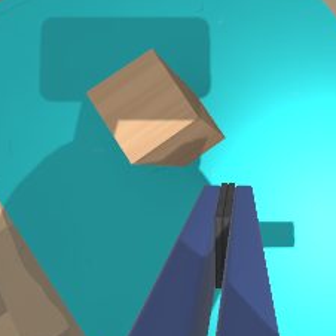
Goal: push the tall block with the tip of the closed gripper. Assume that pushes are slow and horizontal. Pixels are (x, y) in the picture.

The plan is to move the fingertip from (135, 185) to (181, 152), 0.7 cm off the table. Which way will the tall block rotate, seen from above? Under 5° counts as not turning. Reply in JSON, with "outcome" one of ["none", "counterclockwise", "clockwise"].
{"outcome": "counterclockwise"}
